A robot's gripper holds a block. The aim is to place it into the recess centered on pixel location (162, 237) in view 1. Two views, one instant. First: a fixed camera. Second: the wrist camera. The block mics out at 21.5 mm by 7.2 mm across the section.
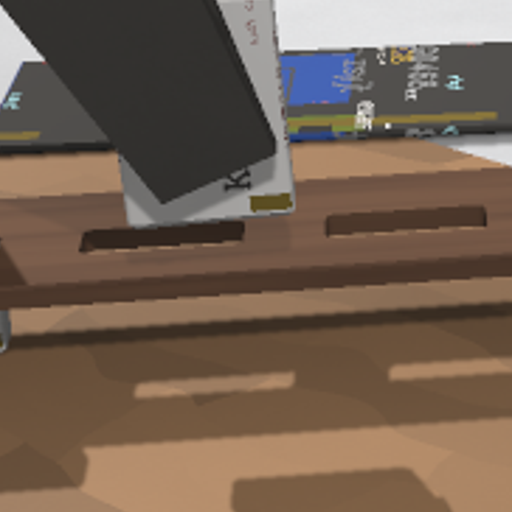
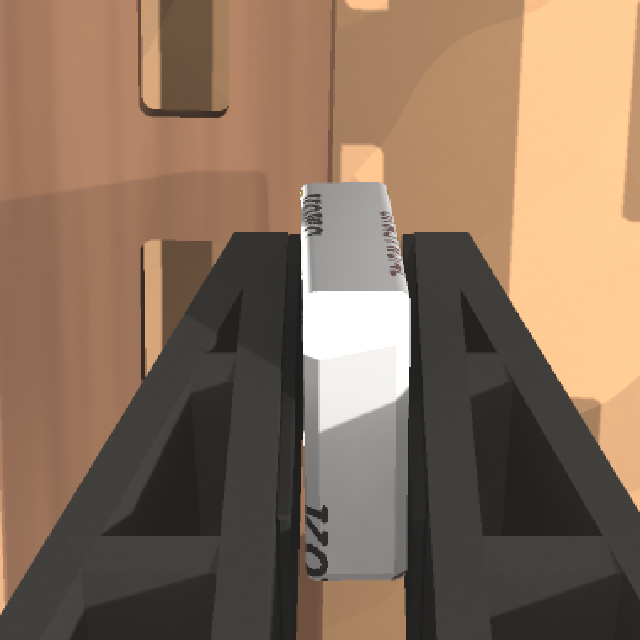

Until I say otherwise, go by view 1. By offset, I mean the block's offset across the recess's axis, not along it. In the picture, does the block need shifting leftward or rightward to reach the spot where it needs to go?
It needs shifting leftward.

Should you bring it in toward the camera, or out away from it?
Out away from it

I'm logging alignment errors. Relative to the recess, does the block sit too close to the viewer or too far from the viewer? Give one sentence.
It sits too close to the viewer.

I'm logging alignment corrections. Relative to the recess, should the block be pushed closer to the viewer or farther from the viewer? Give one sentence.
It should be pushed farther from the viewer.
